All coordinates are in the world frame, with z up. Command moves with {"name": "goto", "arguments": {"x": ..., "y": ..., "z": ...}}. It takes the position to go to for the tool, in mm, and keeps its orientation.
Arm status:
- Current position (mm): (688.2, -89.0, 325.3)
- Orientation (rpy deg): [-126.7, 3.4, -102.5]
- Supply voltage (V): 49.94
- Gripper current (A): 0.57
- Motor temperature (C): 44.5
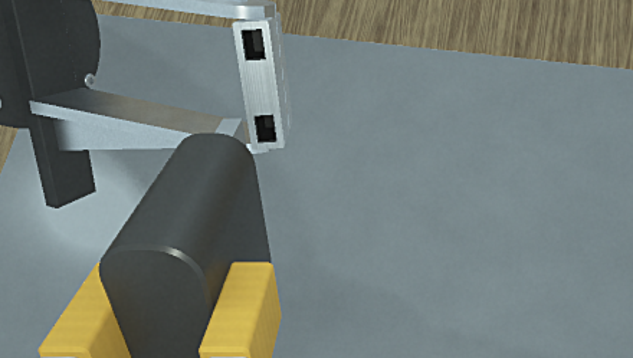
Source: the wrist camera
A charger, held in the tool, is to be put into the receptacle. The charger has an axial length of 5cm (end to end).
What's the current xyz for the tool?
(688.2, -89.0, 325.3)
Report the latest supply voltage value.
49.94 V
